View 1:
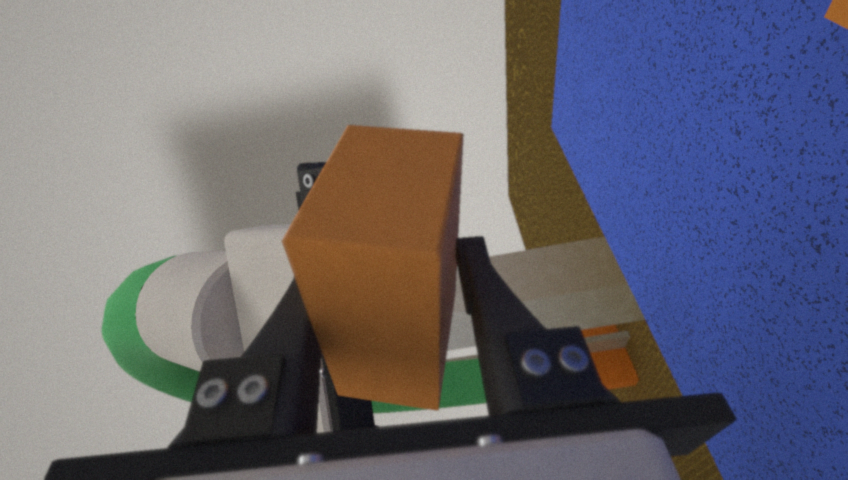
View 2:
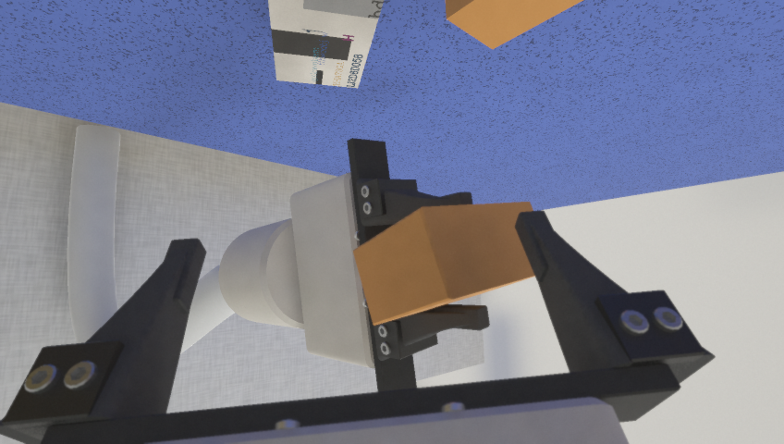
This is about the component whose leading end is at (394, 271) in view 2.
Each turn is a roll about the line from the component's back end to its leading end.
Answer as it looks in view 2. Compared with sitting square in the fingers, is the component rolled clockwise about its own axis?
No
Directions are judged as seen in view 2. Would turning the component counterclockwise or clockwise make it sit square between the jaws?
Clockwise
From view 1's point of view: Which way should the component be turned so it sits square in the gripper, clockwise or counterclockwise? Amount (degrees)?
Counterclockwise, 15°
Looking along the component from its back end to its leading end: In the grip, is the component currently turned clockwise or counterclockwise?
Clockwise
